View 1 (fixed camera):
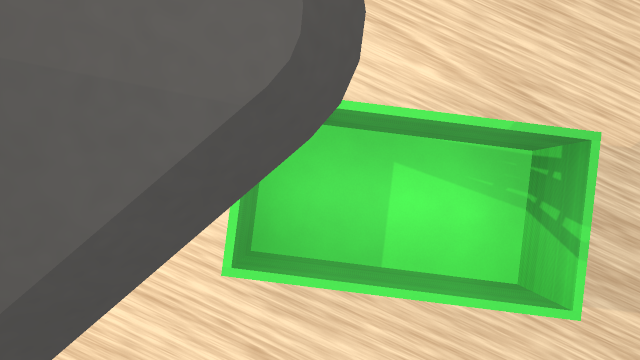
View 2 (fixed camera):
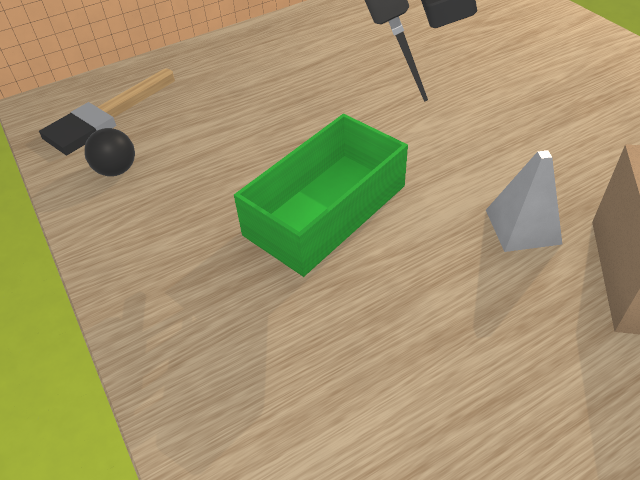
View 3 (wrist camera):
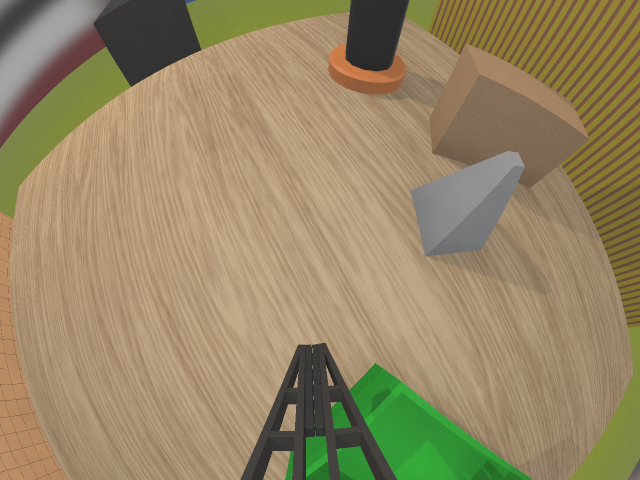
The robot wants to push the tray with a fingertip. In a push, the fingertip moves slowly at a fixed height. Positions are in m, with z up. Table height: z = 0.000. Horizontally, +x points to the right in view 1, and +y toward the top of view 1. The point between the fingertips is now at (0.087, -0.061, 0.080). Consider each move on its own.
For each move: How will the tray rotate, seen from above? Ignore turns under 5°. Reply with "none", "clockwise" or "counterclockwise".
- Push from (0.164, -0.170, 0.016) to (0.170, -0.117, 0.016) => clockwise
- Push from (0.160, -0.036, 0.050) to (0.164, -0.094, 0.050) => counterclockwise
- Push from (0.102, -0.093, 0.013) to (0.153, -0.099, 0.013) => none
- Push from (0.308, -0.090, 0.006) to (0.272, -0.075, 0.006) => counterclockwise
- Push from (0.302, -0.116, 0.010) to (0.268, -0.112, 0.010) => none
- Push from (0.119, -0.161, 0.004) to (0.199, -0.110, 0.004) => clockwise
